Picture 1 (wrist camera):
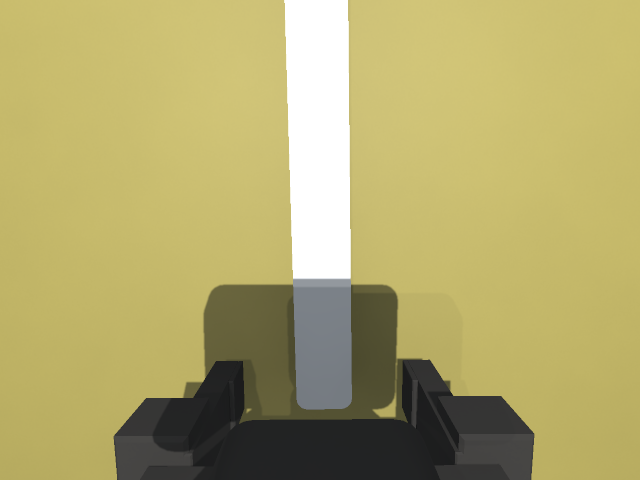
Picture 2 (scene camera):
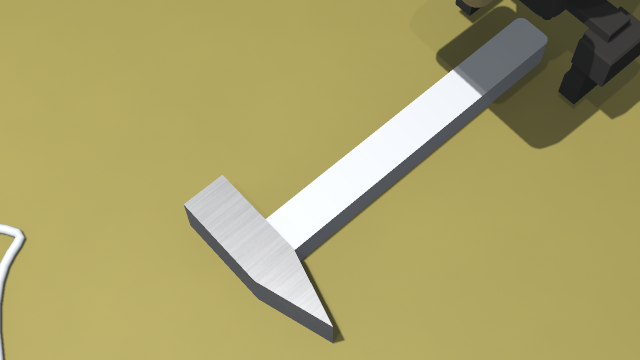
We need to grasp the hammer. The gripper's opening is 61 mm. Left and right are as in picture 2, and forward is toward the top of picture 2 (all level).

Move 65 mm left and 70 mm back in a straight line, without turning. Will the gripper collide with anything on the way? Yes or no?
No
